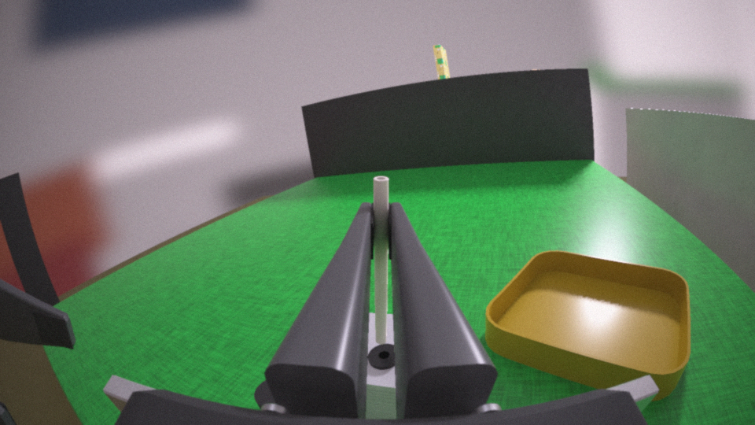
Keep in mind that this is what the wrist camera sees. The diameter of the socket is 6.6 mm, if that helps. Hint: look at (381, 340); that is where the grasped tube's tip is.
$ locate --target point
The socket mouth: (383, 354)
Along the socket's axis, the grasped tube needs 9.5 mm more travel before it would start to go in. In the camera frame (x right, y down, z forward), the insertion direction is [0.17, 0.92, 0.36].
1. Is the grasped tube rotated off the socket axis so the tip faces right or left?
left
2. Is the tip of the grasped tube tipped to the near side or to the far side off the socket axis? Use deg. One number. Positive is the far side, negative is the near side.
5
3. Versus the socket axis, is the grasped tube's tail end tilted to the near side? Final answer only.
yes
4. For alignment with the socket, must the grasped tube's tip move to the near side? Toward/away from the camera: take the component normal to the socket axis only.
yes
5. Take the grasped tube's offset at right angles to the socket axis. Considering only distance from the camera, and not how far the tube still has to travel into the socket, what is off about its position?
It is too far from the camera
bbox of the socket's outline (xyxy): [378, 350, 389, 359]
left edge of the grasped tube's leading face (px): (375, 340)
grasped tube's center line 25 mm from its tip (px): (381, 308)
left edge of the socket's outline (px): (378, 356)
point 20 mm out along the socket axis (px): (377, 330)
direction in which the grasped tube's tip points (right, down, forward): [0.00, 0.91, 0.42]
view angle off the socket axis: 45°
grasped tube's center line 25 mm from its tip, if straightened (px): (372, 307)
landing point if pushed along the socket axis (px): (383, 351)
